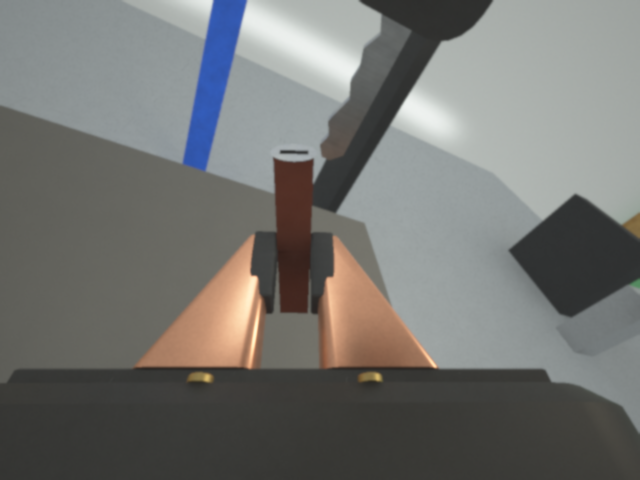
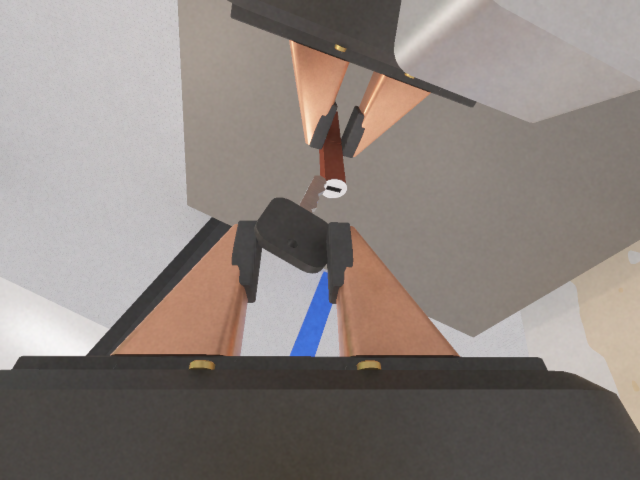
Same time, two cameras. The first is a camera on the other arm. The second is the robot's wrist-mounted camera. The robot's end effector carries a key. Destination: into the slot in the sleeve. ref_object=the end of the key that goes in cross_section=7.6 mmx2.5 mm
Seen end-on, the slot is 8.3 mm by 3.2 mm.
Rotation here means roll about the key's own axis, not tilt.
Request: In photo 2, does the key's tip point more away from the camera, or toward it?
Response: Away

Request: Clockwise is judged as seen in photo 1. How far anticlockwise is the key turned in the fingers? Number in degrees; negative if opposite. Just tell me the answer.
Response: -27
